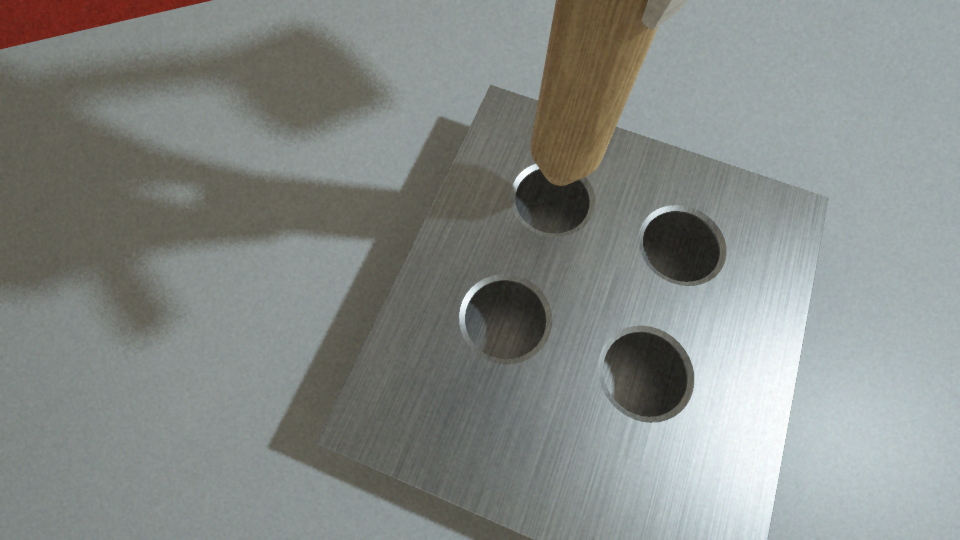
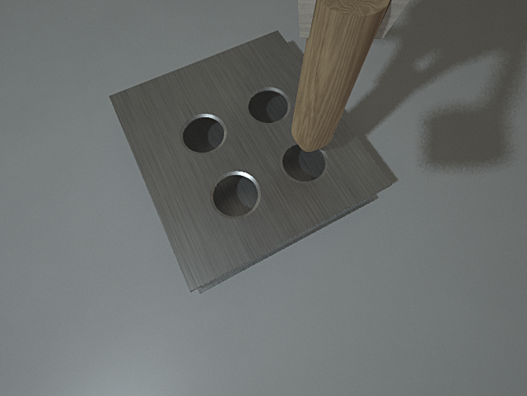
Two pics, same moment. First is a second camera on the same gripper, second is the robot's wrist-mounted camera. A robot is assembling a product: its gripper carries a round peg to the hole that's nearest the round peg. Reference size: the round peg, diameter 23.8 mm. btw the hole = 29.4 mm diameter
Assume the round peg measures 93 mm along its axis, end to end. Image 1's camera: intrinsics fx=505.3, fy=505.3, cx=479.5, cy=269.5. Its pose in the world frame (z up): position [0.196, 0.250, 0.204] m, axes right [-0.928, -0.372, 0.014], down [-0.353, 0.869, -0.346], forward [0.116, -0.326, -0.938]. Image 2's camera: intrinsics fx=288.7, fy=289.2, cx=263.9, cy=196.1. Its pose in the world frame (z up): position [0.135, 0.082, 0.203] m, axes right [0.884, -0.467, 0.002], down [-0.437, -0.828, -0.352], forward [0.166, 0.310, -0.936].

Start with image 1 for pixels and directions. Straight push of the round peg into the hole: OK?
Yes. It's lined up and straight, so slide it straight in.
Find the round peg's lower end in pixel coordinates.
(559, 171)
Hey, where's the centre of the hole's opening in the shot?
(552, 198)
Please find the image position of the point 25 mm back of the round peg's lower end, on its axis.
(572, 127)
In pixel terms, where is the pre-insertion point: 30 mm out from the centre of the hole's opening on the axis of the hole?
(566, 155)
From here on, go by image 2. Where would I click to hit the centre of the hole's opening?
(304, 161)
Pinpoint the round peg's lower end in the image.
(308, 143)
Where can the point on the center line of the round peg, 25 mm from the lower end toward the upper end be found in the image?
(315, 119)
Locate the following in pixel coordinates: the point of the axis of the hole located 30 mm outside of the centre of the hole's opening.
(310, 137)
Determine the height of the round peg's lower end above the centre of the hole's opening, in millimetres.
21
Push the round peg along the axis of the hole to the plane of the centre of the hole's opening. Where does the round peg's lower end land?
(303, 159)
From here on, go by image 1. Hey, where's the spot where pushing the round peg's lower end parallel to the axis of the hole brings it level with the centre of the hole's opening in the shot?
(551, 199)
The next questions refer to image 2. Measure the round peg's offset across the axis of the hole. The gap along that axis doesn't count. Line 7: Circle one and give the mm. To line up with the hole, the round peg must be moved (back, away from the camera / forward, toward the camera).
Forward, toward the camera, 1 mm
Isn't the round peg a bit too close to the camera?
No
